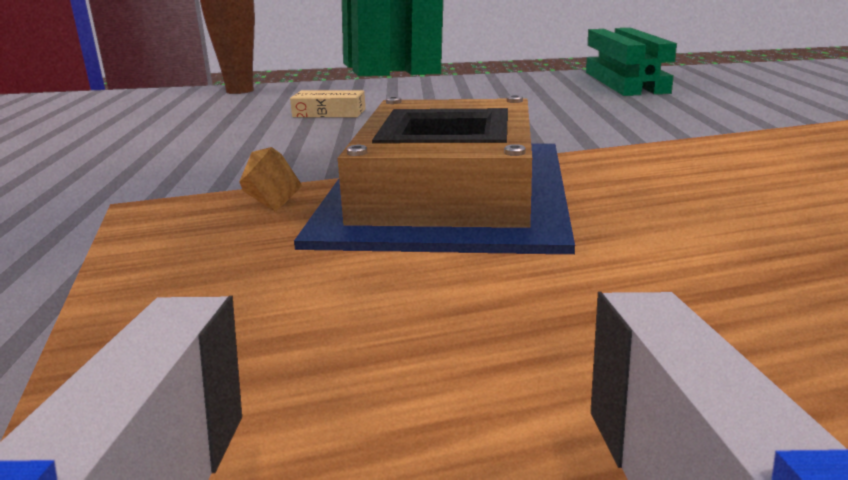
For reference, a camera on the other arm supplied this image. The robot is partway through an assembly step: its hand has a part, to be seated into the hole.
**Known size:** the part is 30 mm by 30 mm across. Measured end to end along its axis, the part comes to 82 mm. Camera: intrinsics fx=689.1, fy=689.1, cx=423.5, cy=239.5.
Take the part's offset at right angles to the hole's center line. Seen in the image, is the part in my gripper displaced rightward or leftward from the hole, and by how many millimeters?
Leftward, 19.5 mm
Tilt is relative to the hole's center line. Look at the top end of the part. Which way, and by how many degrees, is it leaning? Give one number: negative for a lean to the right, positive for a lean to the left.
-3°
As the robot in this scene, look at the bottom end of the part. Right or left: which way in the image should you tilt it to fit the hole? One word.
right
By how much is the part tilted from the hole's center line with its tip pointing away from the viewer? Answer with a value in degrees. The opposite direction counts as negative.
-1
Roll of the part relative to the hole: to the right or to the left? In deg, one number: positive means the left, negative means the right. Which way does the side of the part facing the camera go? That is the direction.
-23
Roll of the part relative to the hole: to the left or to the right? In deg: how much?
Right, 23 degrees
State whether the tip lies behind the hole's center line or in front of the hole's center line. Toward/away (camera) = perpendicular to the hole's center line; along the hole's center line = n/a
Behind
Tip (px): (390, 68)
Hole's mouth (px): (444, 122)
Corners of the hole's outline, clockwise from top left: (410, 113), (486, 113), (483, 133), (398, 133)
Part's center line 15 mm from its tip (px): (390, 26)
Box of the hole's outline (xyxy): [398, 113, 486, 133]
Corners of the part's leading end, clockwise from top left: (342, 63), (418, 61), (441, 74), (358, 76)
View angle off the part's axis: 81 degrees
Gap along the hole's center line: 20.2 mm
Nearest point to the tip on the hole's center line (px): (443, 68)
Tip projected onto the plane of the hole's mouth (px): (393, 122)
